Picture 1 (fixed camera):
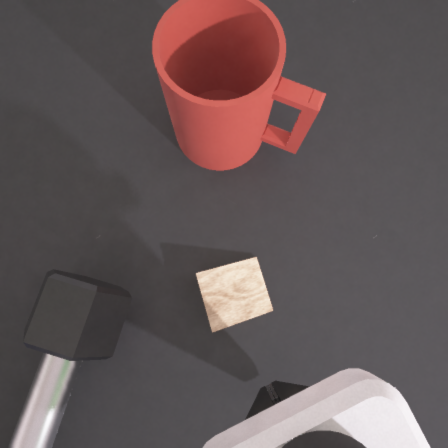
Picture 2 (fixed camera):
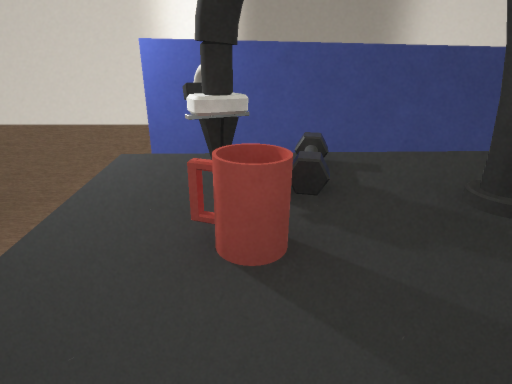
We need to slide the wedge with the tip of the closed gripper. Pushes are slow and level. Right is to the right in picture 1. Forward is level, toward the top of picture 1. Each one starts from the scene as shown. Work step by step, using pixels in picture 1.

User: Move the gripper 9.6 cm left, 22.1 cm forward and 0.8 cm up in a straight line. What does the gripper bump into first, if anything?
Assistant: Path of the gripper's tip: (271, 390) to (141, 87)
Height above the table: 1.0 cm to 1.8 cm
After 4.5 cm, a finger hits the wedge at (243, 321).
Answer: The wedge

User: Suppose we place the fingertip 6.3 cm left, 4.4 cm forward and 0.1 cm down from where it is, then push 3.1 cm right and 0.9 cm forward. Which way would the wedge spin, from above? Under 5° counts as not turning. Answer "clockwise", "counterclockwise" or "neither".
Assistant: Center of mass: (227, 294)
Path: (179, 322) to (224, 309)
Looking along the push, its line passes 0.9 cm right of the center of mass.
Pushing on the right turns it counterclockwise.
Answer: counterclockwise

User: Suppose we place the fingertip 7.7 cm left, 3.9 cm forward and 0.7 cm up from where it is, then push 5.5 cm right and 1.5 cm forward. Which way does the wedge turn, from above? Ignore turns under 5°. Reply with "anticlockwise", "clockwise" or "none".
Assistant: Center of mass: (227, 294)
Path: (157, 331) to (238, 309)
Looking along the push, its line passes 1.1 cm right of the center of mass.
Pushing on the right turns it counterclockwise.
Answer: anticlockwise

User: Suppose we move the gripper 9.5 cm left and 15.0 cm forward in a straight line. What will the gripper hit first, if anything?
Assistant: Path of the gripper's tip: (271, 390) to (141, 178)
Height above the table: 1.0 cm to 1.0 cm
After 4.5 cm, a finger hits the wedge at (240, 322).
Answer: The wedge

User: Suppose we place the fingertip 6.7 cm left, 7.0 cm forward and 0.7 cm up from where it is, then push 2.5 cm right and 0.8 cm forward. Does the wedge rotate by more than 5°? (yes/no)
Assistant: Center of mass: (227, 294)
Path: (173, 285) to (209, 274)
Looking along the push, its line passes 1.8 cm left of the center of mass.
Pushing on the left turns it clockwise.
Answer: yes
